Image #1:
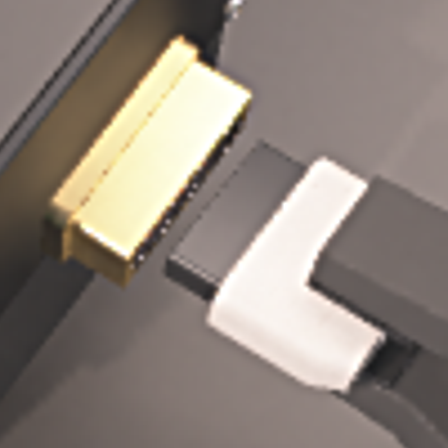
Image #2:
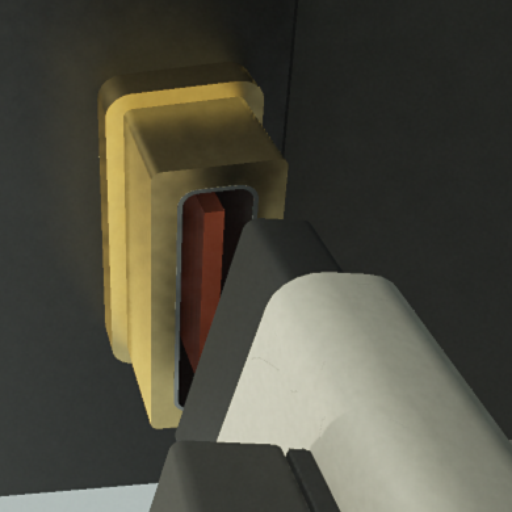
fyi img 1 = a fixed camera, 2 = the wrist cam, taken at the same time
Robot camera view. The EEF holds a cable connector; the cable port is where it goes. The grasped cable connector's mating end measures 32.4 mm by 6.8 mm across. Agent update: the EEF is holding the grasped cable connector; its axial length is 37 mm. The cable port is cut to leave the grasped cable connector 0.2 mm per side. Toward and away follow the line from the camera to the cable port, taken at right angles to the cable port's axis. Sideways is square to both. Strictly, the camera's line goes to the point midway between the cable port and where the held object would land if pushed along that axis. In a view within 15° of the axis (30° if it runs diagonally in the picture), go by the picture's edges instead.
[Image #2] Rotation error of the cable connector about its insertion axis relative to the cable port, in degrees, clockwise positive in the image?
+12
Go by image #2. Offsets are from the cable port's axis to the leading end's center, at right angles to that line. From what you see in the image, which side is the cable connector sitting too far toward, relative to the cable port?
The right
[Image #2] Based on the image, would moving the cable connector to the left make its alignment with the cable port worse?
No
